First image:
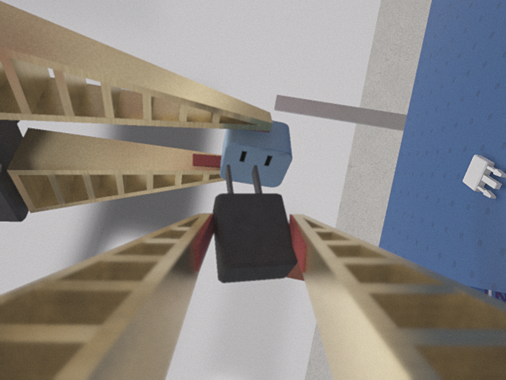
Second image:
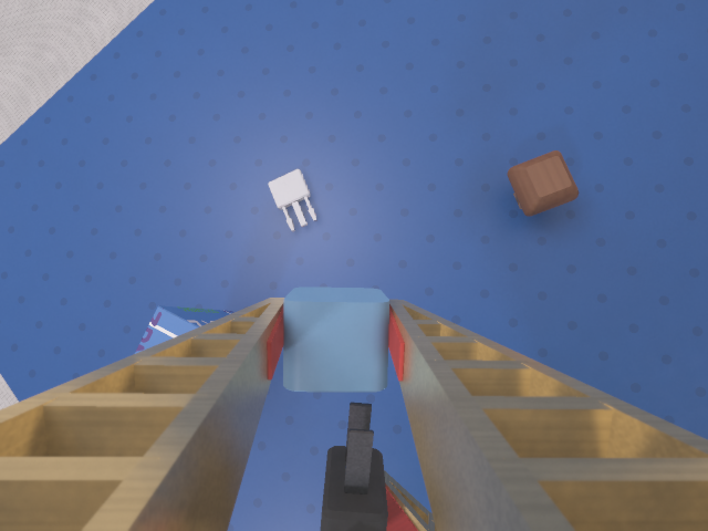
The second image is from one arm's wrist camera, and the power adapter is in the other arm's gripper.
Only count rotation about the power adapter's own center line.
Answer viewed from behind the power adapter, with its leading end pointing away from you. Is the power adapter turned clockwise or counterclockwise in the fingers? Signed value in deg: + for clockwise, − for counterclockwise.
+11
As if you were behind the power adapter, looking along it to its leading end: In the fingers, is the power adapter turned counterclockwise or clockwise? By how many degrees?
Clockwise, 11°
